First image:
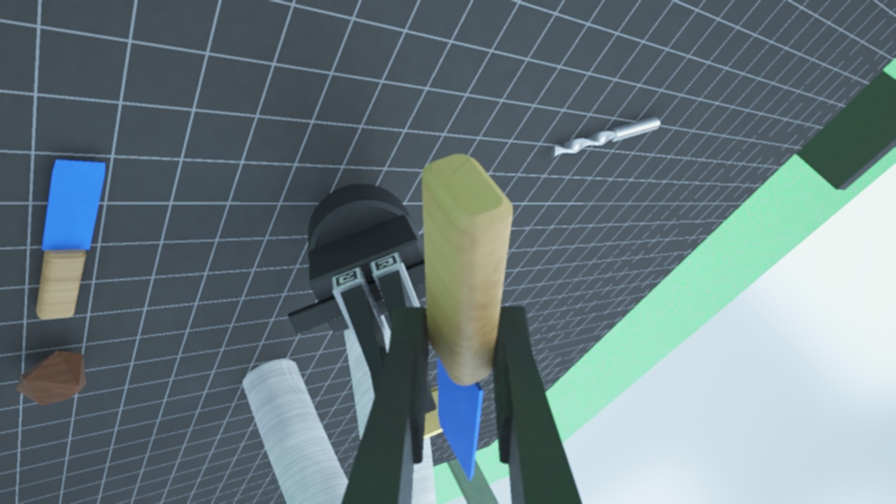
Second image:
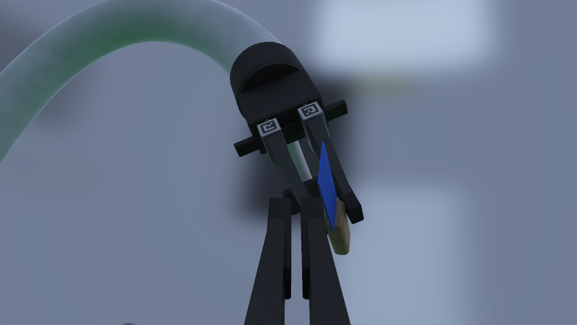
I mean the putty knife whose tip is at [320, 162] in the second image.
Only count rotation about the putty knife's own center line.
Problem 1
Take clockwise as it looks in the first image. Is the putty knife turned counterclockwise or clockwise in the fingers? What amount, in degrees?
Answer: Counterclockwise, 28°
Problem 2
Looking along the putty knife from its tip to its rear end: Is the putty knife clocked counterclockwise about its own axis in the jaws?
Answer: No
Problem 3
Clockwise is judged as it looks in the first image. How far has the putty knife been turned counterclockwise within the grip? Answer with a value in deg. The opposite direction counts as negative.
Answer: 28
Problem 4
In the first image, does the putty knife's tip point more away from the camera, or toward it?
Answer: Away
